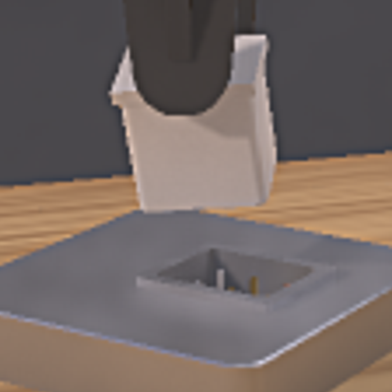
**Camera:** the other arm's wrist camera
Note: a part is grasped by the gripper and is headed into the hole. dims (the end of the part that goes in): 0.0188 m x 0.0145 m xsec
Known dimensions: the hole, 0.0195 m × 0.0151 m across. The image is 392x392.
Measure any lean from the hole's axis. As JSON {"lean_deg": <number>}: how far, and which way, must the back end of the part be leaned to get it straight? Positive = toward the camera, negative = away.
{"lean_deg": -15}
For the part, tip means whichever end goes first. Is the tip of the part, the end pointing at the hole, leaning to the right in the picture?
Yes
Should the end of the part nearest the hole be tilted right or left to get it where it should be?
left
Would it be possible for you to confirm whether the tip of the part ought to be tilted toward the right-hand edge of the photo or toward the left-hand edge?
It ought to be tilted toward the left-hand edge.
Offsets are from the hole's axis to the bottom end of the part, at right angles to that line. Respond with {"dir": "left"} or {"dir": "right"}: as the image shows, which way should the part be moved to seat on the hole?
{"dir": "right"}
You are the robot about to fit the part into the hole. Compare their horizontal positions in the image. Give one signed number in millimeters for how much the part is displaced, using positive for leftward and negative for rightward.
+3.9 mm
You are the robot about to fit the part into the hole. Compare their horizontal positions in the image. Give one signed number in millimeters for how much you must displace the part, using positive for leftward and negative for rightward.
-3.9 mm
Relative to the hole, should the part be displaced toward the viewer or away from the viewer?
Toward the viewer
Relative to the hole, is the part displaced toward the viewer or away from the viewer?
Away from the viewer
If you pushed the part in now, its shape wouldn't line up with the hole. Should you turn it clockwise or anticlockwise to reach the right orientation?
Turn it clockwise.
